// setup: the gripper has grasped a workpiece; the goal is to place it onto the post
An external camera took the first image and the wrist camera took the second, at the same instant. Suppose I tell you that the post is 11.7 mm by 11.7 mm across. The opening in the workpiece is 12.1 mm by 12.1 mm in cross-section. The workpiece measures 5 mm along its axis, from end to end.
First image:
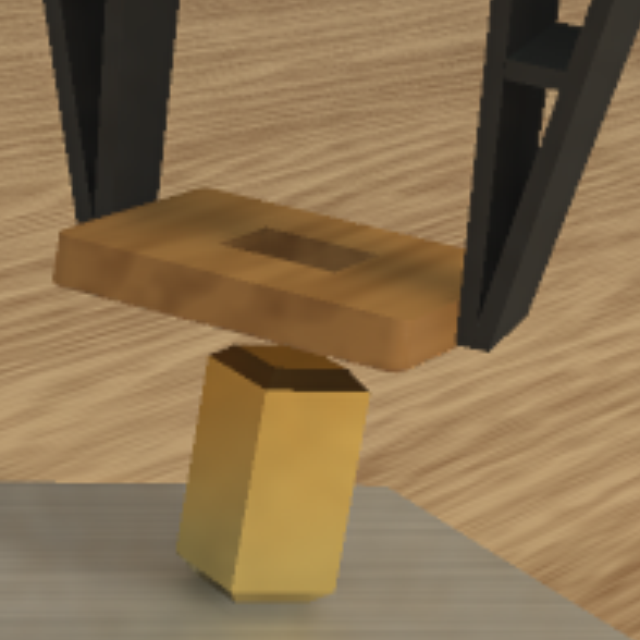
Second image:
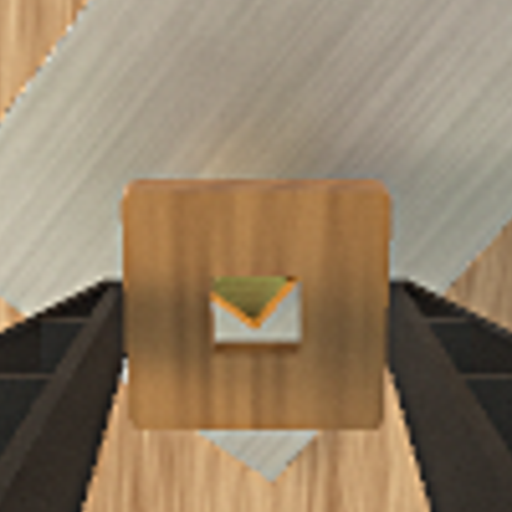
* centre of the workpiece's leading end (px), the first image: (290, 300)
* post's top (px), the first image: (291, 356)
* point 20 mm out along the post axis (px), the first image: (325, 160)
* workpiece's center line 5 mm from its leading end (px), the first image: (299, 251)
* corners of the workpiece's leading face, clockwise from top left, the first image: (45, 284), (195, 233), (527, 315), (399, 376)
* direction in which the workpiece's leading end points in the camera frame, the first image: [-0.12, 0.96, 0.24]
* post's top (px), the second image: (248, 285)
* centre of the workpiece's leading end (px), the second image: (256, 300)
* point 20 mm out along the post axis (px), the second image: (248, 345)
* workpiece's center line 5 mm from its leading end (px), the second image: (256, 315)
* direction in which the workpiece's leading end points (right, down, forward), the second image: [0.00, -0.37, 0.93]
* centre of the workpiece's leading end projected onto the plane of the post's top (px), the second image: (256, 285)
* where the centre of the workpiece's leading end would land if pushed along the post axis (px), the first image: (281, 353)
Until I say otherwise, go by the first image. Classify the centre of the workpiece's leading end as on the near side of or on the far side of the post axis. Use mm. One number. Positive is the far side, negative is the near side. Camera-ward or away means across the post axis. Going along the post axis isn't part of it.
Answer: 0
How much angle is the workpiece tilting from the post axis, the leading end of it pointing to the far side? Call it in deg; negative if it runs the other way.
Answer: 0
